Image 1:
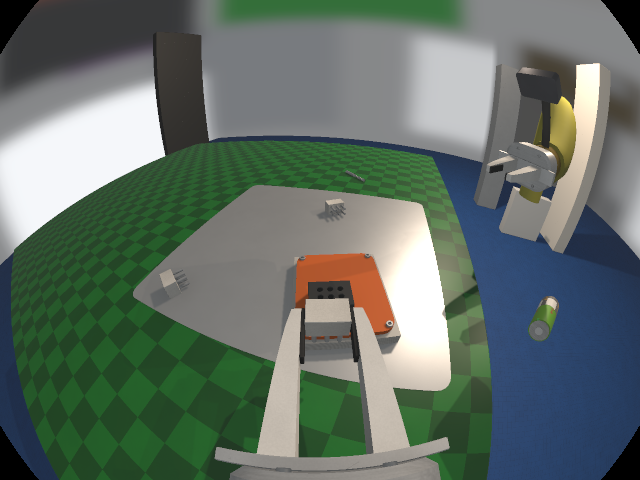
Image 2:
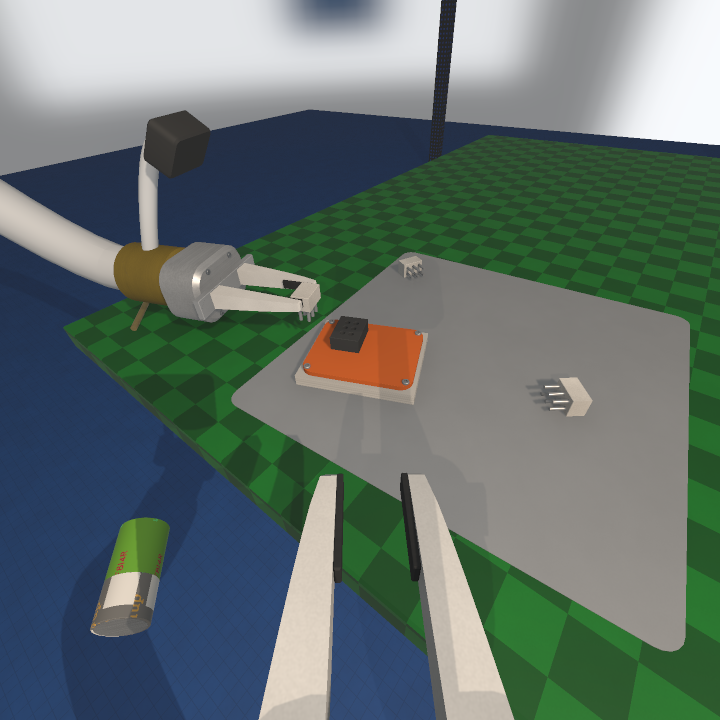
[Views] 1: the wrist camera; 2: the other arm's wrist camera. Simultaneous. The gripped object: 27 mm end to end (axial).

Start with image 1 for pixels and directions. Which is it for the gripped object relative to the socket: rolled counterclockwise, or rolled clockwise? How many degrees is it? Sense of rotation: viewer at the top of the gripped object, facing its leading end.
2° clockwise

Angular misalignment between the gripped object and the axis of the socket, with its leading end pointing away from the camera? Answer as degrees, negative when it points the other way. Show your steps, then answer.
If it were straight, the gripped object would be seen about 32° from end-on
It's seen about 32° from end-on
Its top leans 32 - 32 = 0°
=> 0

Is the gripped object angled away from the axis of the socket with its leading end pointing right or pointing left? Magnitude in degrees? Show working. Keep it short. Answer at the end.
Leading end at (326, 335)
20 mm back along its center line: (327, 317)
If it were straight, that would be at (327, 317)
The difference has a component of 0.0 px left
At about 1.74 px/mm, that's 0.0 / 1.74 = 0.0 mm
Its top leans asin(0.0 / 20) = 0° that way
=> 0°

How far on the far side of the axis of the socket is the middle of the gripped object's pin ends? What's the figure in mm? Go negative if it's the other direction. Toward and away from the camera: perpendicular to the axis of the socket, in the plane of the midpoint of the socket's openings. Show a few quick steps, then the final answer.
Image 1: leading end at (326, 335), socket at (330, 292)
Image 2: leading end at (308, 315), socket at (349, 327)
Let g be the gap along the axis, d the offset away from image 1's camera, and s the offset to the right in image 1
s ≈ -1.3 mm
In image 1 it looks -27.9 mm out along the axis: 0.67 g + 0.74 d = -27.9
In image 2 it looks 14.0 mm out along the axis: 0.81 g - 0.25 d - 0.54 s = 14.0
Solving: g = 3.7 mm, d = -41.1 mm
=> -41.1
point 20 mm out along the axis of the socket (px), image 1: (331, 273)
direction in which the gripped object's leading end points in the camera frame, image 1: [0.00, 0.82, 0.57]
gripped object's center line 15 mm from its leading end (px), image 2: (306, 301)
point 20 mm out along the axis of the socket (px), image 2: (348, 309)
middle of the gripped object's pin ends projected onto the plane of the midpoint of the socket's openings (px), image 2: (309, 318)
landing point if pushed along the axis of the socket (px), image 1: (326, 338)
